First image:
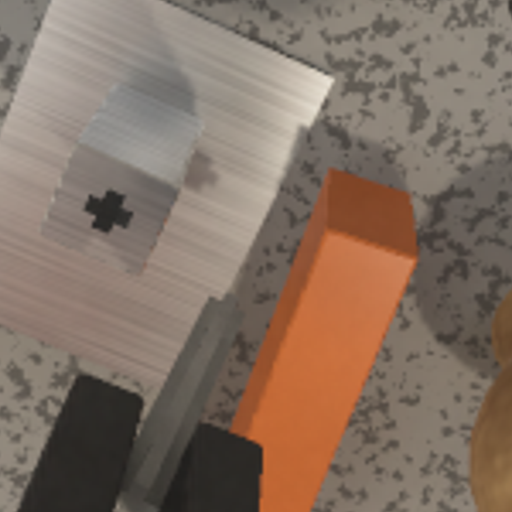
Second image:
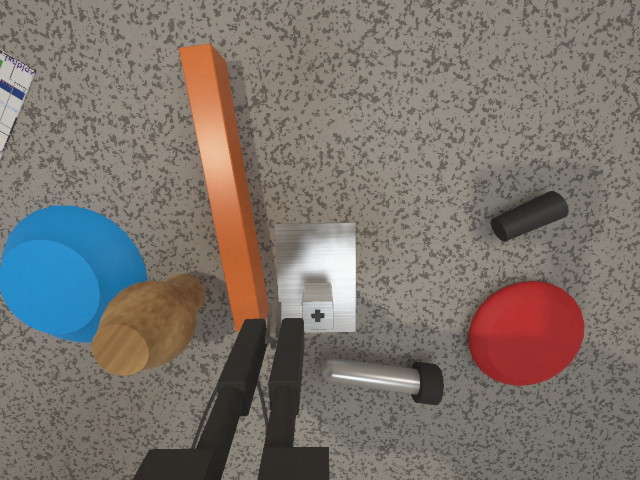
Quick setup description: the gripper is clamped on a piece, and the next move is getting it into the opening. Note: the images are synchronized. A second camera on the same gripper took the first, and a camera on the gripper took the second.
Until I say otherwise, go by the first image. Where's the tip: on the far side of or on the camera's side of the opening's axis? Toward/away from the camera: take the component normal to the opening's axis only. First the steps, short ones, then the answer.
The first image: tip at (225, 309), opening at (108, 211)
The second image: tip at (275, 304), opening at (317, 315)
Let g be the gap along the axis, d the offset away from the first image's camera, and s the offset to the right in the first image
s ≈ 24.8 mm
In the first image it looks 6.8 mm out along the axis: 0.47 g + 0.87 d - 0.12 s = 6.8
In the second image it looks -6.2 mm out along the axis: 0.43 g - 0.89 d + 0.13 s = -6.2
Solving: g = 0.6 mm, d = 10.9 mm
So: Far side
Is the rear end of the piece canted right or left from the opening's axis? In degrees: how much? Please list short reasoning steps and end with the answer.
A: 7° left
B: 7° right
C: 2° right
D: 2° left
Tip at (225, 309)
50 mm back along its center line: (133, 500)
If it were straight, that would be at (184, 498)
The difference has a component of 47.3 px left
At about 7.39 px/mm, that's 47.3 / 7.39 = 6.4 mm
Its rear end leans asin(6.4 / 50) = 7° that way, so its tip points right
So: A
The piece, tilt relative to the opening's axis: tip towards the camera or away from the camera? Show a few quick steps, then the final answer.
If it were straight, the piece would be seen about 31° from end-on
It's seen about 34° from end-on
Its rear end leans 34 - 31 = 3° away from the camera, so its tip points towards the camera
So: Towards
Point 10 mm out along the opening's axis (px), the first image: (95, 237)
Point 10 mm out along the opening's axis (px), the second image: (317, 323)
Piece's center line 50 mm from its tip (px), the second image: (273, 340)
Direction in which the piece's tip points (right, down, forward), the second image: [-0.11, -0.13, 0.98]
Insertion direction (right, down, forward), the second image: [0.00, -0.21, 0.98]
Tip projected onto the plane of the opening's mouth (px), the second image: (275, 303)
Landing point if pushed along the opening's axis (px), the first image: (225, 307)
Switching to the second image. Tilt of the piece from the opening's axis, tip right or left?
Left
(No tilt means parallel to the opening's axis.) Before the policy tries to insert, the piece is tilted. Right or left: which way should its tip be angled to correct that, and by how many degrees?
Right, 6 degrees
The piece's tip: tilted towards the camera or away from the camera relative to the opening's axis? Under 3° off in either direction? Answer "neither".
Away
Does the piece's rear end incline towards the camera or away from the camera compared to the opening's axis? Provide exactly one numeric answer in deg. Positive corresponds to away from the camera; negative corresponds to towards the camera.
-6
